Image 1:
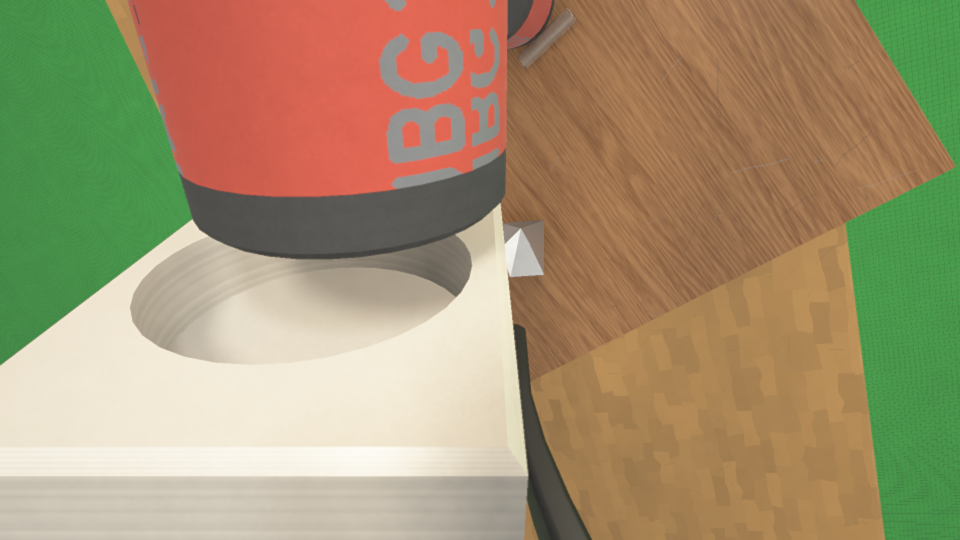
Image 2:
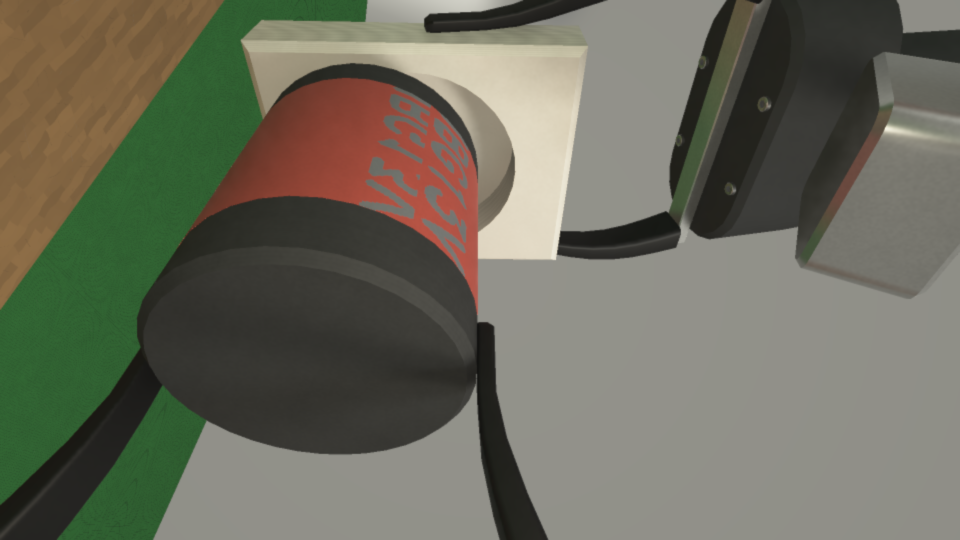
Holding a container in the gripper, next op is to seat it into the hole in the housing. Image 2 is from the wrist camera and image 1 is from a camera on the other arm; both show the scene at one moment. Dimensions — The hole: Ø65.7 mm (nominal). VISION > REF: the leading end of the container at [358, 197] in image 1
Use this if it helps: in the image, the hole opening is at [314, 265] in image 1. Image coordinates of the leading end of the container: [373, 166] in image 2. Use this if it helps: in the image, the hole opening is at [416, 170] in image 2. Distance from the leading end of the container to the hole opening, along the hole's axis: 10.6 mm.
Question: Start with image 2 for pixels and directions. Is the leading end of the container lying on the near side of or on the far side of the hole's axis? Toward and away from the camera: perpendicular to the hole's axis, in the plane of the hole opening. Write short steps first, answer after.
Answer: Image 2: leading end at [373, 166], hole at [416, 170]
Image 1: leading end at [358, 197], hole at [314, 265]
Let g be the gap along the axis, d the offset away from image 2's camera, and s the offset to the right in image 2
s ≈ -13.7 mm
In image 2 it looks 1.2 mm out along the axis: 0.52 g + 0.85 d + 0.06 s = 1.2
In image 1 it looks 13.2 mm out along the axis: 0.9 g + 0.26 d - 0.35 s = 13.2
Solving: g = 10.5 mm, d = -4.1 mm
Answer: near side
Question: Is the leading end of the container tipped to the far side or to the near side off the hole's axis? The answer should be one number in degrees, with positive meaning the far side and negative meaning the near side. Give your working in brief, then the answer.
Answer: If it were straight, the container would be seen about 32° from end-on
It's seen about 33° from end-on
Its tail end leans 33 - 32 = 1° to the far side, so its leading end points to the near side
Answer: -1
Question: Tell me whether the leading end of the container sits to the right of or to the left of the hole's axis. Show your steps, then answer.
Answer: Leading end at [373, 166], hole at [416, 170]
Gap along the axis ≈ 10.6 mm
Pushed straight in, it lands at [378, 149]
Its miss has a component of 42.6 px left
Scale that way ≈ 3.11 px/mm
Offset = 42.6 / 3.11 = 13.7 mm
Answer: left
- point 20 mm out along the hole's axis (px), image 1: [298, 171]
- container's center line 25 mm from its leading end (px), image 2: [359, 214]
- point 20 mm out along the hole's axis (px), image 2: [410, 205]
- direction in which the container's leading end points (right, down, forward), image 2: [0.00, -0.68, 0.73]
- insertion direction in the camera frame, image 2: [0.00, -0.67, 0.74]
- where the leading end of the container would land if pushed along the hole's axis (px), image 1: [363, 241]
